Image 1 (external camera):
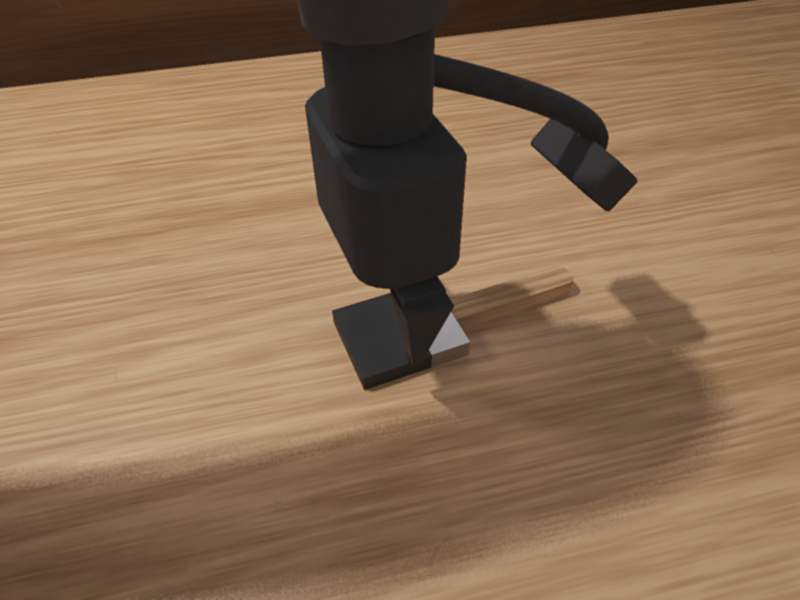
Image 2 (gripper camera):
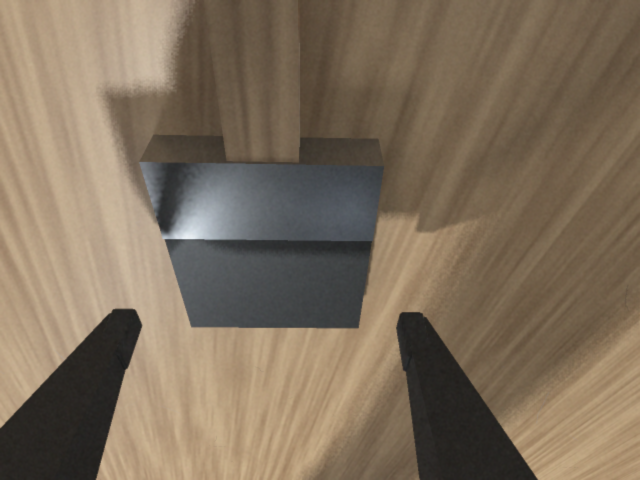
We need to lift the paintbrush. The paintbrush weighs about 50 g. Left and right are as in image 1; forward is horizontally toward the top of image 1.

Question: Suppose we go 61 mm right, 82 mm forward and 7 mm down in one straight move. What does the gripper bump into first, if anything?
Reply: Nothing
